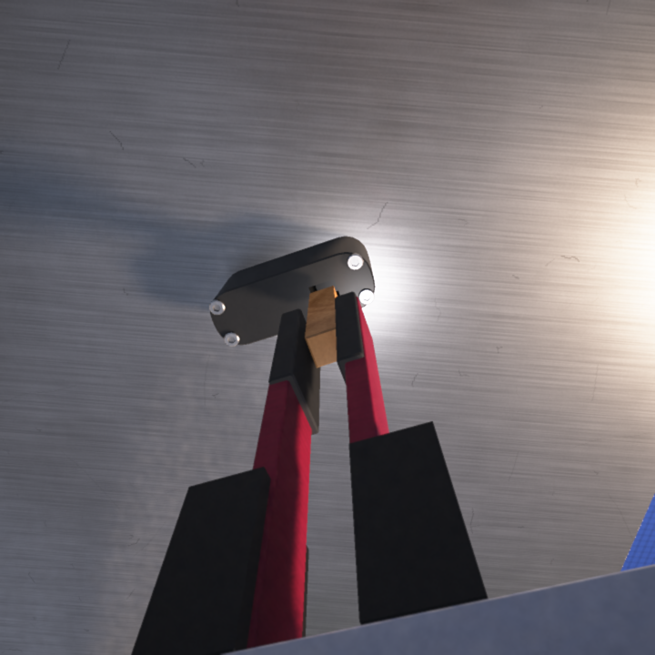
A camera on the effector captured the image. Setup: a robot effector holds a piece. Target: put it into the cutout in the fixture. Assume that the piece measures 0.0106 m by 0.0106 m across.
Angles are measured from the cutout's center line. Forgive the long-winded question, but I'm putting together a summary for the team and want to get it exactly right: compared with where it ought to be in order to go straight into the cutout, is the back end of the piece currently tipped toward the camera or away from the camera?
Toward

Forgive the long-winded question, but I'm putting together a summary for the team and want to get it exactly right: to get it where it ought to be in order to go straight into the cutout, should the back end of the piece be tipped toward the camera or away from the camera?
Away

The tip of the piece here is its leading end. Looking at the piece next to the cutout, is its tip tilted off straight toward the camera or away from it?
Its tip is tilted off away from the camera.

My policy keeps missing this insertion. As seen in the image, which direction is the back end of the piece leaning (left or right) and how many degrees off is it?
Right, 2 degrees

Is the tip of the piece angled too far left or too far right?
Too far left

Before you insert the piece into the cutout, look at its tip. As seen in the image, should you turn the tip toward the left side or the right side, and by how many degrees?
The right side, 2 degrees
